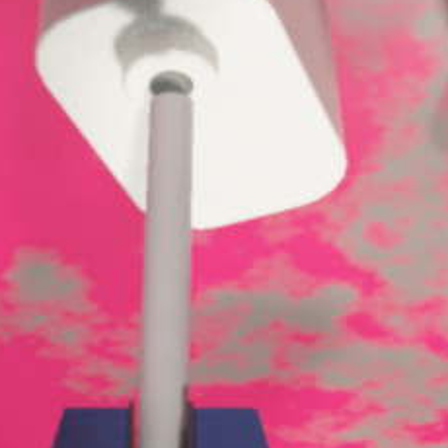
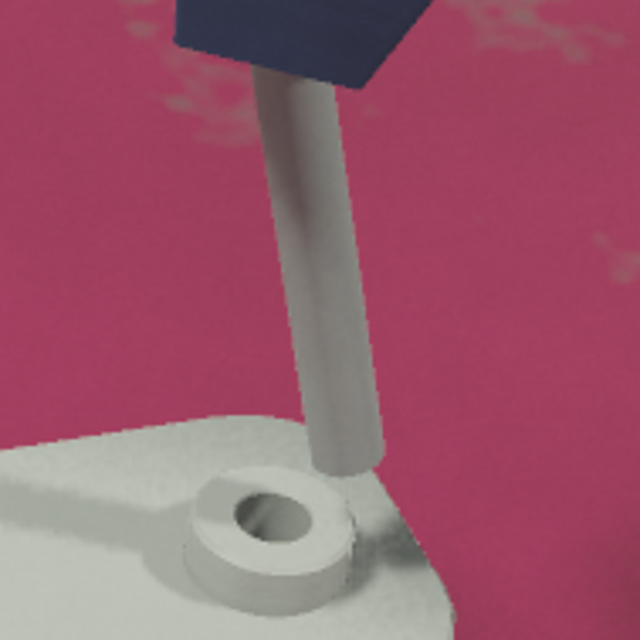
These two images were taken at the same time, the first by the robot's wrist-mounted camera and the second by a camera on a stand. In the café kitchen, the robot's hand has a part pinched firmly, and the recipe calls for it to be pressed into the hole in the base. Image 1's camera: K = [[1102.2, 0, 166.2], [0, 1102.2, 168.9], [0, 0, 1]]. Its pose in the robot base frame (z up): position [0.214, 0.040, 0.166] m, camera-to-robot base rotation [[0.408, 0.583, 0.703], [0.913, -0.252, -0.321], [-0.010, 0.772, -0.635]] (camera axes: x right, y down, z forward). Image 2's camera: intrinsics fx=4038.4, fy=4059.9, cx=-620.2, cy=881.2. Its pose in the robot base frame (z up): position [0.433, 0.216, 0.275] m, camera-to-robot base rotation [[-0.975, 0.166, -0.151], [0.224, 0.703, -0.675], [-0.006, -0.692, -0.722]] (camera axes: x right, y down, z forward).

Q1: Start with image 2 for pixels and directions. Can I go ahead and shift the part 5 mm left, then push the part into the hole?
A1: Not yet. Tilt the part's rear end 16 degrees right, pivoting on its leading end. Then make that move, and guide it straight in.
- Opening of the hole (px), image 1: (170, 86)
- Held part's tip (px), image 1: (172, 102)
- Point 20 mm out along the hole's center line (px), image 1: (169, 205)
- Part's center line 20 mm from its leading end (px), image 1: (167, 252)
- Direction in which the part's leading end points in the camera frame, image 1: [0.03, -0.92, 0.40]
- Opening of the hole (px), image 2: (273, 516)
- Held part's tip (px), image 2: (347, 454)
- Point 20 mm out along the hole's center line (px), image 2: (314, 314)
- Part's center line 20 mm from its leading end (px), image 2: (316, 242)
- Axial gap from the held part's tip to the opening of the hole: 7 mm
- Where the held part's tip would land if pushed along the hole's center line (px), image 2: (332, 525)
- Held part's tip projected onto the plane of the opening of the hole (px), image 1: (172, 62)
